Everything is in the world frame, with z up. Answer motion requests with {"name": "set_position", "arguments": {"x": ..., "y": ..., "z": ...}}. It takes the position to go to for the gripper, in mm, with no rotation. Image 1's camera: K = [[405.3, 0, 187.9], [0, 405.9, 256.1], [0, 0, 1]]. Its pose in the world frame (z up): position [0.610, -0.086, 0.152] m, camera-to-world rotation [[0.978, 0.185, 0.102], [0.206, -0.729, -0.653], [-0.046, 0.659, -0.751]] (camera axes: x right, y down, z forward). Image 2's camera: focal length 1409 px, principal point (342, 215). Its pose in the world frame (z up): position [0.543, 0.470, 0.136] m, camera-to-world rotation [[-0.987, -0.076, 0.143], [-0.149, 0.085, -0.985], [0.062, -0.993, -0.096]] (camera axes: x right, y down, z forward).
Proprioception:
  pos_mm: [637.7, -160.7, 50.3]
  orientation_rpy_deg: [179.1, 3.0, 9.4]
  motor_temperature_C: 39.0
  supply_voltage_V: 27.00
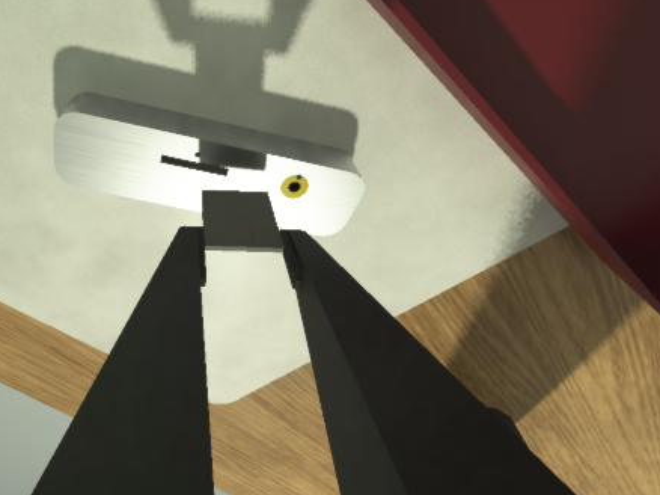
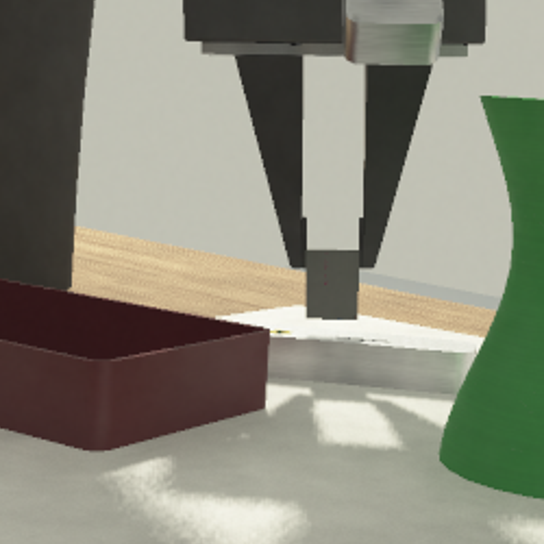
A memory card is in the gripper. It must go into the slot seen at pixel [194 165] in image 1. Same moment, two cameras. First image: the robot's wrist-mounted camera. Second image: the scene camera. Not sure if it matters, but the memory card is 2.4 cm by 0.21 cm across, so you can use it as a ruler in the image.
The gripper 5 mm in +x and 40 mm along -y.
{"name": "set_position", "arguments": {"x": 642.7, "y": -200.7, "z": 50.3}}
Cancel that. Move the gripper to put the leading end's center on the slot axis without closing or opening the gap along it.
{"name": "set_position", "arguments": {"x": 622.2, "y": -157.7, "z": 50.3}}
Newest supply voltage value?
27.00 V
